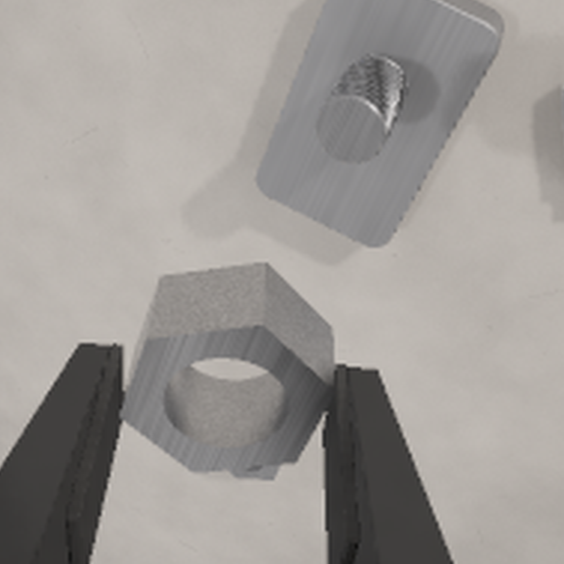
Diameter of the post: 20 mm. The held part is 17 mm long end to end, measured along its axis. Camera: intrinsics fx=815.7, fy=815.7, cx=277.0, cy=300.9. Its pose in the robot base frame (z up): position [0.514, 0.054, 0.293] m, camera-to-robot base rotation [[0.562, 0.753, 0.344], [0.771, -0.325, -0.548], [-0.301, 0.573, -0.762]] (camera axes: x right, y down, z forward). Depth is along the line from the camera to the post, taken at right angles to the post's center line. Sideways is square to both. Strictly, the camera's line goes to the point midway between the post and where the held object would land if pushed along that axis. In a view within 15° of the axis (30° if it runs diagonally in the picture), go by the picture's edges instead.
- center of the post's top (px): (349, 131)
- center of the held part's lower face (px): (232, 338)
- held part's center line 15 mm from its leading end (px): (226, 396)
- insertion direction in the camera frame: [0.30, -0.57, 0.76]
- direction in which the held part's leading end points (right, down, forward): [0.02, -0.61, 0.79]
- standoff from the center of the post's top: 89.4 mm
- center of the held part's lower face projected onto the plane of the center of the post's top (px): (347, 134)

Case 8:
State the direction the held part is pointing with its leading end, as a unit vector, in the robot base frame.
[-0.18, -0.22, -0.96]

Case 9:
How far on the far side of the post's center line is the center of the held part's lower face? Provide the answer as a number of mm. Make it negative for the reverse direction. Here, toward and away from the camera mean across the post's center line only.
1.0

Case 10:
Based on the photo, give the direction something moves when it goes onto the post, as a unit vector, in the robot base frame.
[0.00, 0.00, -1.00]
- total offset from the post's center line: 1.0 mm
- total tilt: 16.6°
